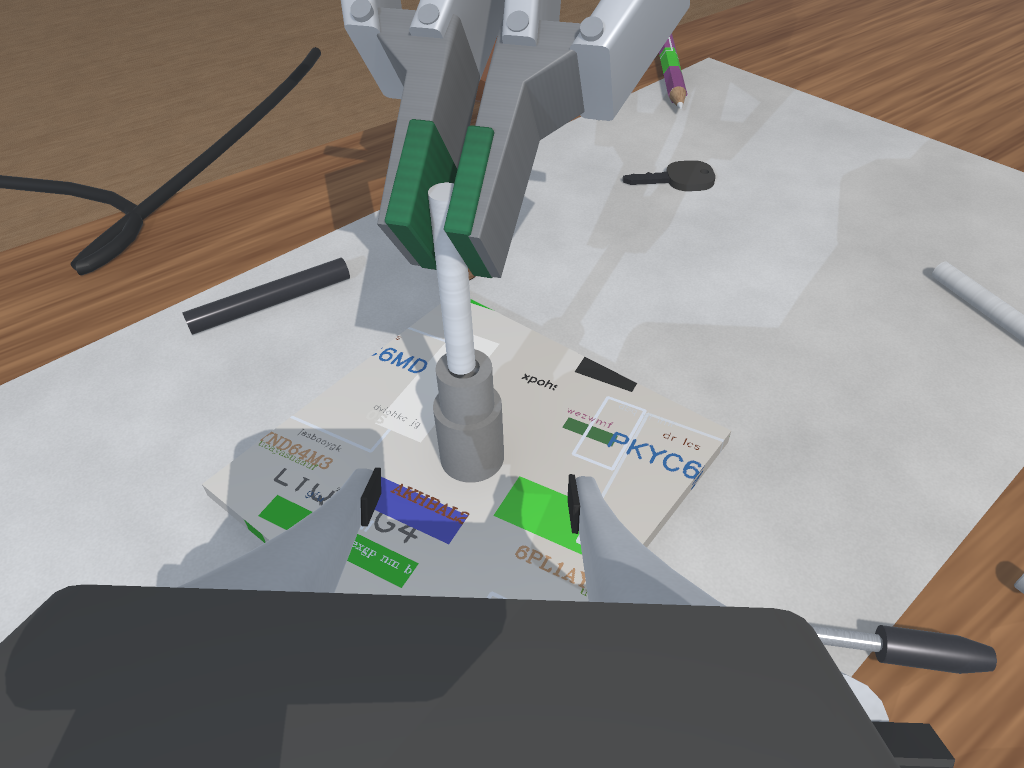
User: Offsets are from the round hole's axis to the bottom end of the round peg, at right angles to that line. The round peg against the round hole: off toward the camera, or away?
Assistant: toward the camera
